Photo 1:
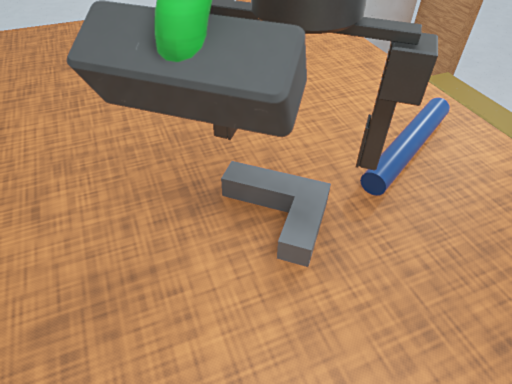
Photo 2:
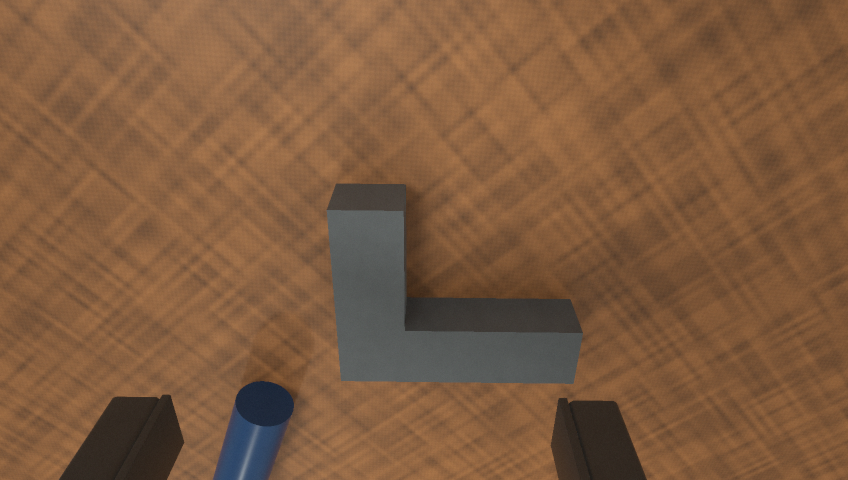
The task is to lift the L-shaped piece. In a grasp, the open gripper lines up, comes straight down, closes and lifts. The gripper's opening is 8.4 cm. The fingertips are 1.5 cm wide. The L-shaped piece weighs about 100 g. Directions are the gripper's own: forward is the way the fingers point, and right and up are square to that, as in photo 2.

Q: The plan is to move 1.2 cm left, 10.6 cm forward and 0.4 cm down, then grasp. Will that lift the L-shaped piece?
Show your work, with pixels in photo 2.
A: Open fingertips: [255, 218] and [469, 219]
Their height above the table: 1.8 cm
Way in: clear.
The fingers overlap it by 0.7 cm from their tips.
Width at the pads: 2.8 cm
Once gripped, the pads press on it head-on.
Weight: about 100 g
Center of mass: [428, 312], 5.6 cm horizontally from the middle of where it's gripped
The pads can hold that.
Answer: Yes.
